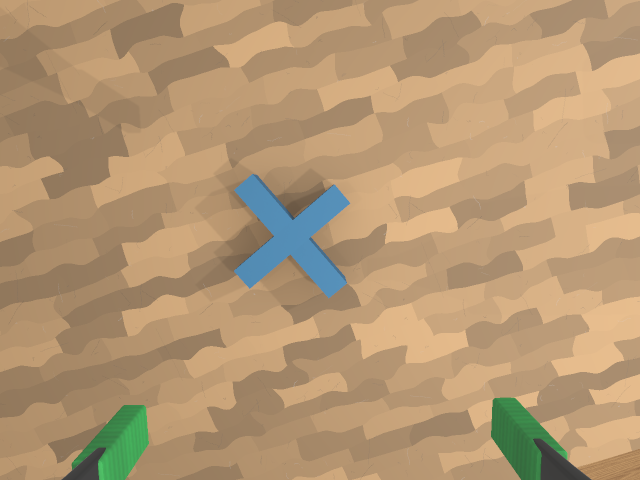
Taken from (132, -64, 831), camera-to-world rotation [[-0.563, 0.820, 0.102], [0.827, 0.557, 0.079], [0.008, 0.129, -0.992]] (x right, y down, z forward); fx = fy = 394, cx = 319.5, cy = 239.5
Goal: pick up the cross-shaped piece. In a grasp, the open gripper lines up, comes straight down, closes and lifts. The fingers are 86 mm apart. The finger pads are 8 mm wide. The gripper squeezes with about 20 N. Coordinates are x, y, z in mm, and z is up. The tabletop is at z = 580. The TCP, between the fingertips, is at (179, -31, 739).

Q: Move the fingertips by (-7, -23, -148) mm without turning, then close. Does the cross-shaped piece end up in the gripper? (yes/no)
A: yes

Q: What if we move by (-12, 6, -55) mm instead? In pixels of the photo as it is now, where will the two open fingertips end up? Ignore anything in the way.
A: (238, 324) and (460, 320)

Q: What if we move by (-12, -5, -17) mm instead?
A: (180, 347) and (476, 341)
